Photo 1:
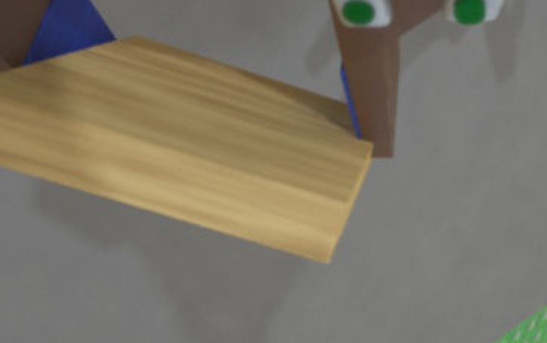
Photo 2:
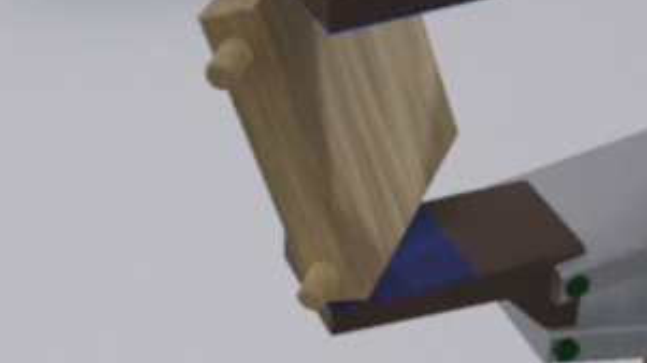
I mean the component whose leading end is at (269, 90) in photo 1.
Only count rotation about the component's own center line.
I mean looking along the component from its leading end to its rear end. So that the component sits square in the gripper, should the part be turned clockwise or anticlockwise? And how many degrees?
clockwise, 18.9°
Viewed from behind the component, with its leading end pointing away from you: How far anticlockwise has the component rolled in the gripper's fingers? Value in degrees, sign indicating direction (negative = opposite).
-18.9
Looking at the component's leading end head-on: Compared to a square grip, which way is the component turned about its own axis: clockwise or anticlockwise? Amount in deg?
anticlockwise, 18.9°
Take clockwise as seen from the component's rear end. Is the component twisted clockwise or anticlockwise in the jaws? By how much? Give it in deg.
clockwise, 18.9°
